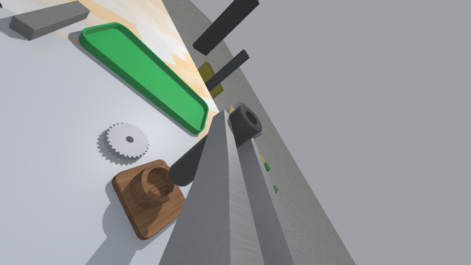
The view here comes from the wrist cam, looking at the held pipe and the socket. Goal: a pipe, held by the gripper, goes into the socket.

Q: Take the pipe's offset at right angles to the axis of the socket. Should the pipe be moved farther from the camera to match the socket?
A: No
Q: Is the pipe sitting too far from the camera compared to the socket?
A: Yes
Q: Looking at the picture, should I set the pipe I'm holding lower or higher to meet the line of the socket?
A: higher
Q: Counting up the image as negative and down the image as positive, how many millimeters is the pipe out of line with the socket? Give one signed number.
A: +4.6 mm
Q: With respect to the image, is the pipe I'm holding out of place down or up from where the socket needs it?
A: down
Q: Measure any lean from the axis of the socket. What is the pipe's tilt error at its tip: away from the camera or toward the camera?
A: The tip is off by 4° away from the camera.
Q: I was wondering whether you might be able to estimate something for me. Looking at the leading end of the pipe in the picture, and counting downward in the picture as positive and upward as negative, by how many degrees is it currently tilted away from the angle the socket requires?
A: +4°
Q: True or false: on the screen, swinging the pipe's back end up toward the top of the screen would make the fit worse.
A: True
